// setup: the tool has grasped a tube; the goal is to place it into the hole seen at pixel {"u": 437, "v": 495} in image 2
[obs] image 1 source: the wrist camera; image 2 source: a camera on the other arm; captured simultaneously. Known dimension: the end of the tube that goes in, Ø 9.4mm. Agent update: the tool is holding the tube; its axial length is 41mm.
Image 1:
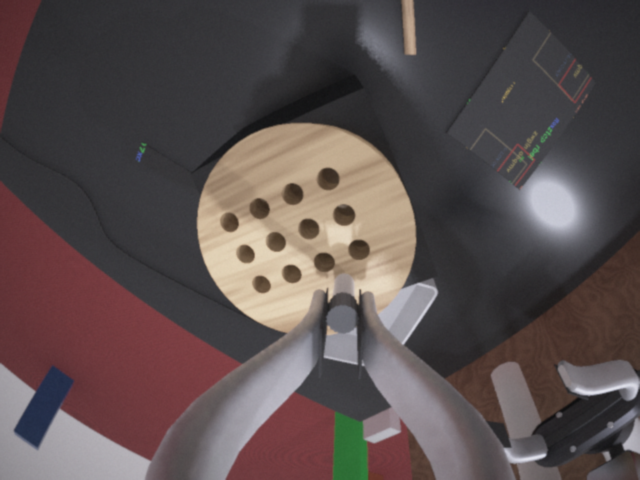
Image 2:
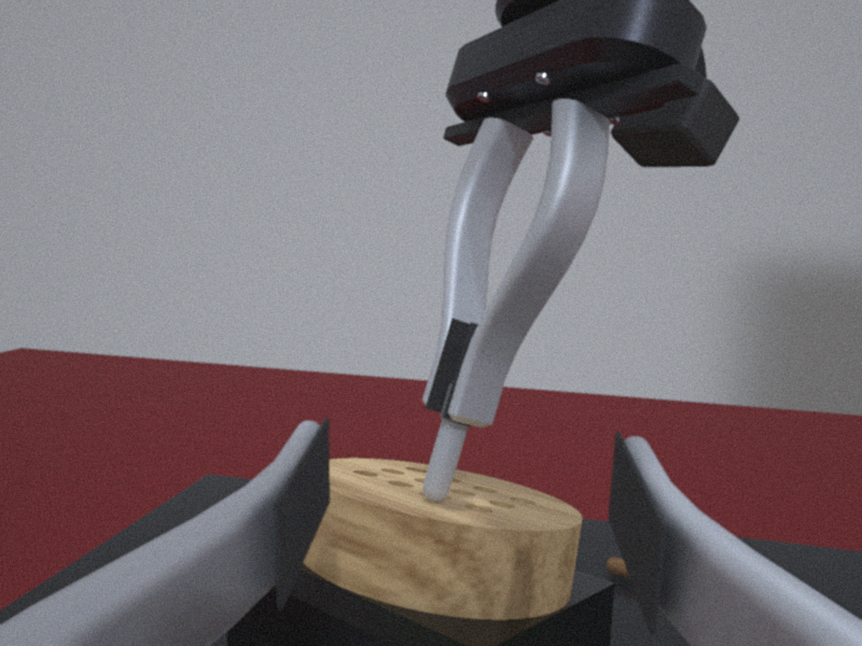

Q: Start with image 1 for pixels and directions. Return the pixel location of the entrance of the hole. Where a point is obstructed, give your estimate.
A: (324, 262)

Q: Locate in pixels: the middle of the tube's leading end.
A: (344, 280)

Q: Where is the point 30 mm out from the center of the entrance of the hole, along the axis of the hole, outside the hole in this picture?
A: (312, 292)

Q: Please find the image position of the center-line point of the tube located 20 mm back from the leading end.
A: (343, 296)

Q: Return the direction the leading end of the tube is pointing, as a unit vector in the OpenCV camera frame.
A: [0.07, -0.23, 0.97]

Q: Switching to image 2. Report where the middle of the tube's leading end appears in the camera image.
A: (432, 501)

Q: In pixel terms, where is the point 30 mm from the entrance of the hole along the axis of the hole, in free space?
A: (451, 414)

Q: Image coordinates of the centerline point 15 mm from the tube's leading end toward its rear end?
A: (444, 459)

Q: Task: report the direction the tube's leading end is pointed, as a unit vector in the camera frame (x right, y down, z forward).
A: [-0.29, 0.96, -0.03]

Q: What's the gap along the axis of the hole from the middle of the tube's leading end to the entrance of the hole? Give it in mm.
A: 0 mm

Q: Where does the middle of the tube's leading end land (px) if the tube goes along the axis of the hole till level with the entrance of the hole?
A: (431, 502)

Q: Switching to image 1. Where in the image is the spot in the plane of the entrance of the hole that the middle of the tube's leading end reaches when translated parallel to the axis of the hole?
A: (344, 279)

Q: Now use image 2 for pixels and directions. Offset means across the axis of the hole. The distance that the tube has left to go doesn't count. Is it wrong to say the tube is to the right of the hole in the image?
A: Yes

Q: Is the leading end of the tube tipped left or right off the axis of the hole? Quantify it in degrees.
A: 7° left

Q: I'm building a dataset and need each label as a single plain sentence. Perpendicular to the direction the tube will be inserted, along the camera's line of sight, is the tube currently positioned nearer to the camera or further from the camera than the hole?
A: It is positioned nearer to the camera.
